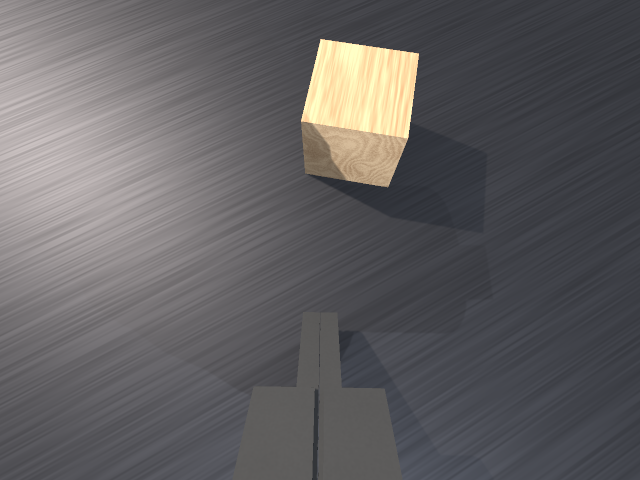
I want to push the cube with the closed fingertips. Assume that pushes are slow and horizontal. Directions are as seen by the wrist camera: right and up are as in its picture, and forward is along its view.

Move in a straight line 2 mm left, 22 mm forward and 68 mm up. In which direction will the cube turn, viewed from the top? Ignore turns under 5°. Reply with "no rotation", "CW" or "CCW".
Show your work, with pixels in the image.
The push goes from (320, 321) to (314, 146).
In the image, it goes mostly up.
The center of mass is at (356, 118). Projected to the push's height, it's at (354, 136).
The push's line passes left of the center of mass.
Pushing up, left of the center of mass, turns it clockwise.
Answer: CW

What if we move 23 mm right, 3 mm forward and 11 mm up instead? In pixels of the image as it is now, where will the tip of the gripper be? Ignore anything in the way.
(383, 289)

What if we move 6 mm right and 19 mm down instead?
(337, 374)

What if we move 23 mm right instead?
(385, 321)
